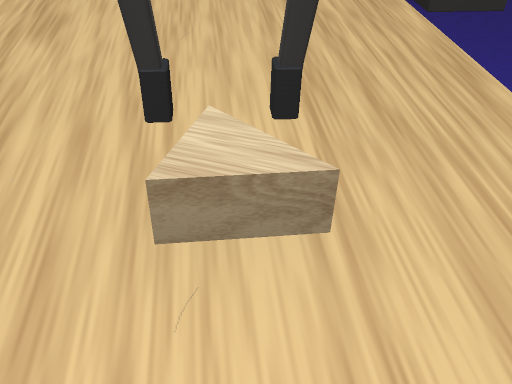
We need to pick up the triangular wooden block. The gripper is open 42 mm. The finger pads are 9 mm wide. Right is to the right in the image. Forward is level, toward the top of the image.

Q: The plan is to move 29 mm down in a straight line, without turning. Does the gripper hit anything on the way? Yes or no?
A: No
